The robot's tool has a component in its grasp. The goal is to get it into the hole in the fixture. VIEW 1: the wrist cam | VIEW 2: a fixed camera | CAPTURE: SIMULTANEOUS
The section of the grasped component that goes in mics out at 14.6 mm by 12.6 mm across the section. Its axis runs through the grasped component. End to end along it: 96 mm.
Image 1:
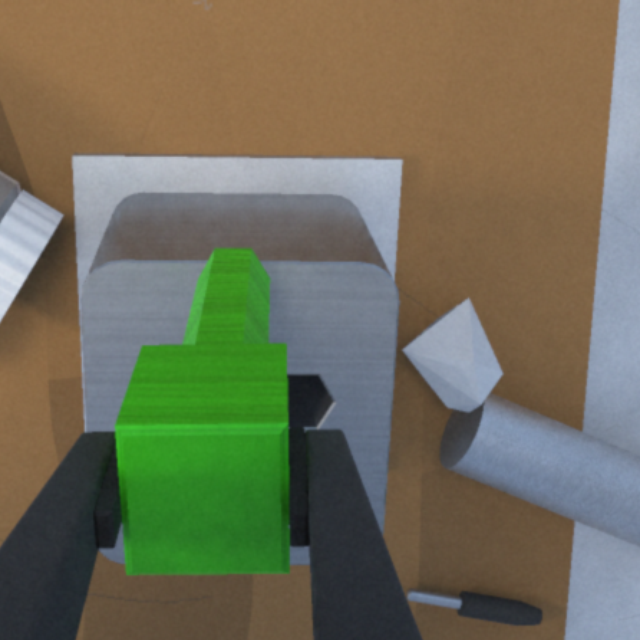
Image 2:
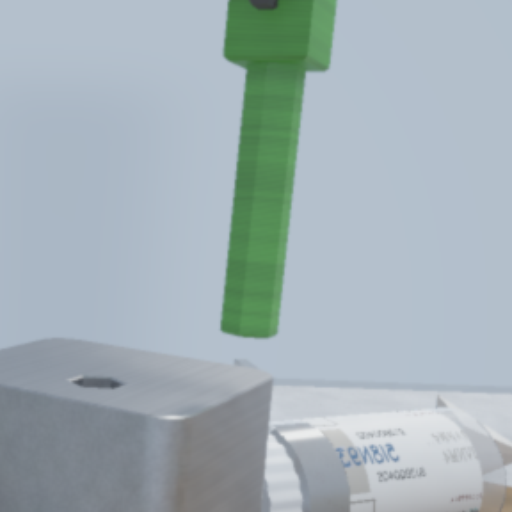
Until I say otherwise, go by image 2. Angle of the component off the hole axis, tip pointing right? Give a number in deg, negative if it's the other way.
-1
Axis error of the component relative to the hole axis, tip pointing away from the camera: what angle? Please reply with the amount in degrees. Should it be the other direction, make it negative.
-2
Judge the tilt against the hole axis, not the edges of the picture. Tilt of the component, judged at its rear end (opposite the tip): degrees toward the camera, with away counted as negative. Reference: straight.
-2°
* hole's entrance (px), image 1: [301, 402]
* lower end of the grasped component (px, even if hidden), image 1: [234, 277]
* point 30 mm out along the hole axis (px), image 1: [311, 461]
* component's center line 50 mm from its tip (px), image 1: [222, 366]
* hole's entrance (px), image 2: [97, 381]
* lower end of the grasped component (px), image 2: [248, 334]
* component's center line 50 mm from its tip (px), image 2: [269, 134]
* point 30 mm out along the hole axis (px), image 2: [104, 267]
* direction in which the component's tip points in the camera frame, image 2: [-0.07, 0.99, 0.12]
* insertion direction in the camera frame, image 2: [-0.05, 0.99, 0.16]
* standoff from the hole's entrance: 15.3 mm
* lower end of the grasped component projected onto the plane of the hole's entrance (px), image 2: [243, 393]
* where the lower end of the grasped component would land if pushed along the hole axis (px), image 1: [233, 256]
